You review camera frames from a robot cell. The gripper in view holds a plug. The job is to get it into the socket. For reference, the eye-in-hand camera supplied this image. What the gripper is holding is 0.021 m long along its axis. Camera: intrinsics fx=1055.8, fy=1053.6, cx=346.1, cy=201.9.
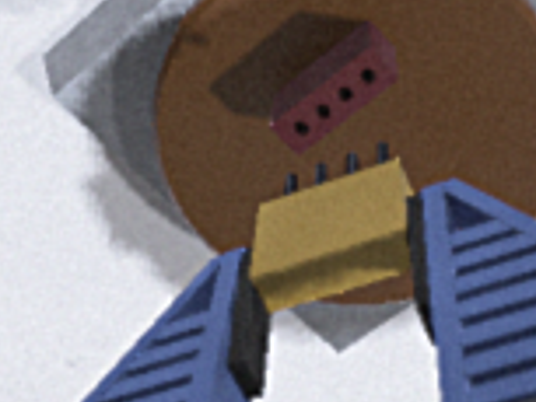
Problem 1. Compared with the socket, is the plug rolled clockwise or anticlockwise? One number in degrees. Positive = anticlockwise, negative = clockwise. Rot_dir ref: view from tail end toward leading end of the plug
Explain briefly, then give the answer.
Across its leading end, its midline runs from (286, 179) to (387, 145)
Matched to the socket, that would run from (296, 192) to (378, 131)
So it's rolled about 20° clockwise
=> -20
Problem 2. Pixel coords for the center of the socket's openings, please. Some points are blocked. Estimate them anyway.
(333, 103)
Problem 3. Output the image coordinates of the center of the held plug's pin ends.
(336, 162)
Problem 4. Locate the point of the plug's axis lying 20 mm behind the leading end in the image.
(335, 270)
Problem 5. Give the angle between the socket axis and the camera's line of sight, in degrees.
26 degrees
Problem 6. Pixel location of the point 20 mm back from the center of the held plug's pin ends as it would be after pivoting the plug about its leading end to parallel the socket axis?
(335, 270)
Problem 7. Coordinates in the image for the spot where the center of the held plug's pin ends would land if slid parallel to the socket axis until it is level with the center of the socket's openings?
(337, 107)
